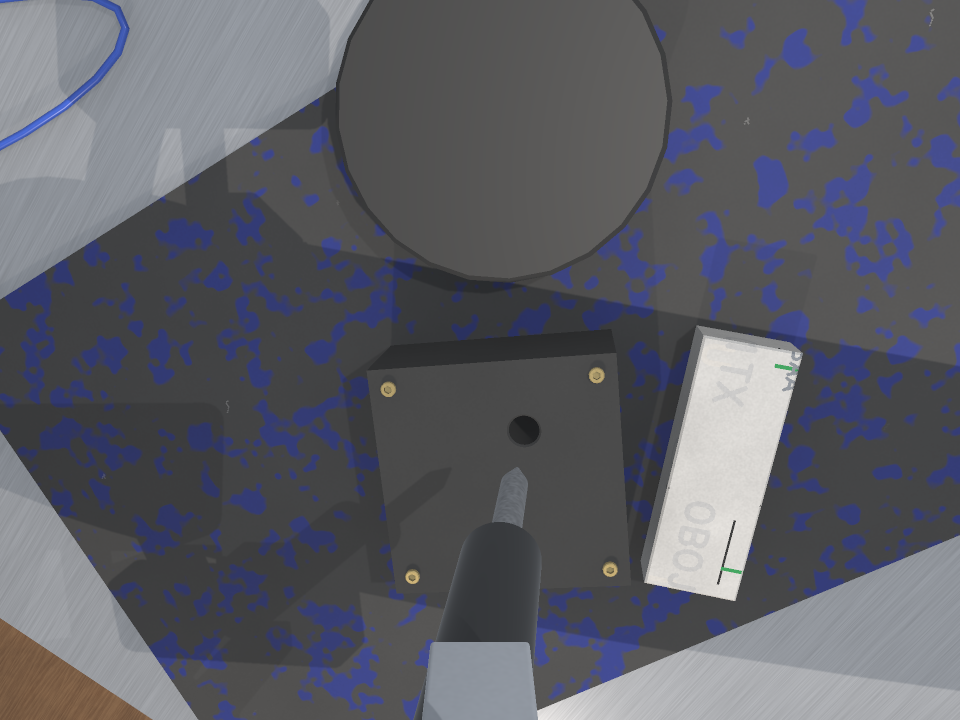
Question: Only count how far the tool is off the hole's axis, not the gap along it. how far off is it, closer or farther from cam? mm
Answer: closer, 7 mm
